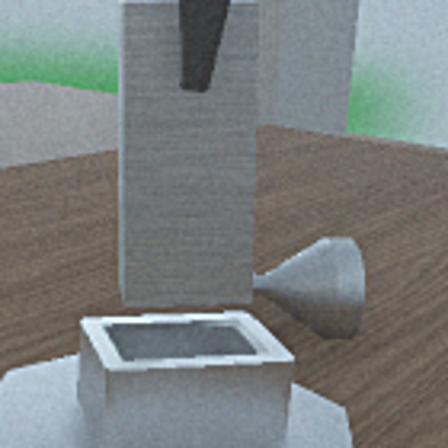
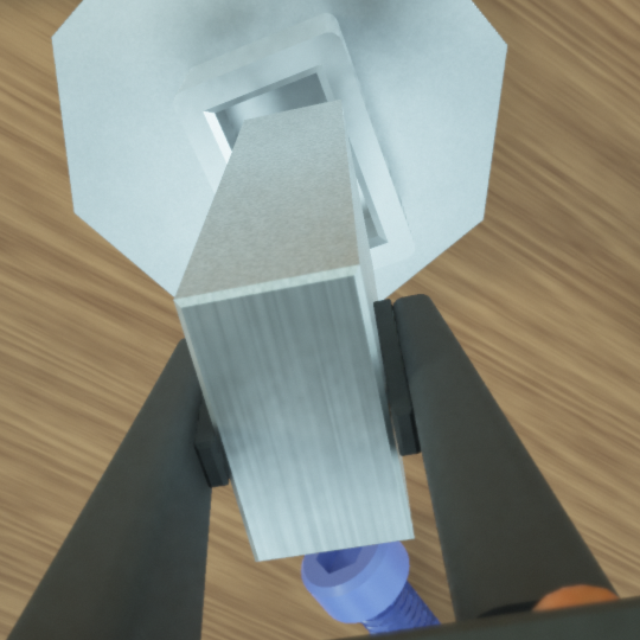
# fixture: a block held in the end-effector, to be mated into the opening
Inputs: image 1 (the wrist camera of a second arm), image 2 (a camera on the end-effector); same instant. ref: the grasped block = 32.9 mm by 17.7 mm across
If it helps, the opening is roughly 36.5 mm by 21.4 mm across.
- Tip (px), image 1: (183, 294)
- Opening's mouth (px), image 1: (184, 338)
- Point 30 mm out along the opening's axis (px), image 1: (192, 228)
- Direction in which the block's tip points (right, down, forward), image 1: [0.00, 0.98, 0.20]
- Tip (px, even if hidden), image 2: (311, 194)
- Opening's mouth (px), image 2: (299, 179)
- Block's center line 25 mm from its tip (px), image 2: (309, 243)
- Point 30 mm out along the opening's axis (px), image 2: (298, 241)
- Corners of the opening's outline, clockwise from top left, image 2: (213, 115), (316, 74), (379, 238), (284, 272)
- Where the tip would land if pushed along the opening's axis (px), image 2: (310, 174)
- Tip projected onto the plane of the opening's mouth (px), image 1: (180, 335)
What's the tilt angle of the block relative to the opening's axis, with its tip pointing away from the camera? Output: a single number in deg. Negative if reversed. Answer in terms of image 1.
1
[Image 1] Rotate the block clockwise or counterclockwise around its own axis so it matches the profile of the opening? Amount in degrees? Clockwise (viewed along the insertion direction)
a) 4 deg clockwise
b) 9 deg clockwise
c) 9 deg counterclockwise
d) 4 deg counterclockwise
c
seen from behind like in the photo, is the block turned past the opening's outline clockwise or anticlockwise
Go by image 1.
clockwise
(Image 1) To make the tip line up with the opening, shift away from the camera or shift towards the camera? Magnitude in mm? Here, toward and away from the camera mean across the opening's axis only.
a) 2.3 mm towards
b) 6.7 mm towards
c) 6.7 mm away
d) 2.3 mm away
a
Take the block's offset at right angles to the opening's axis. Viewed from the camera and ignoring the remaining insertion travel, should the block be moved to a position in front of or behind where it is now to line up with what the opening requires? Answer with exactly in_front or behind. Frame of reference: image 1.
in_front
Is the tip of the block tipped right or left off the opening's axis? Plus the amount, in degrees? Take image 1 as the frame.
3 deg right
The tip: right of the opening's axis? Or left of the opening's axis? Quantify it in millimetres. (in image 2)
2.3 mm right
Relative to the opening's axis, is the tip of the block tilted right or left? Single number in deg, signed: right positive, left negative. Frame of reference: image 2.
1
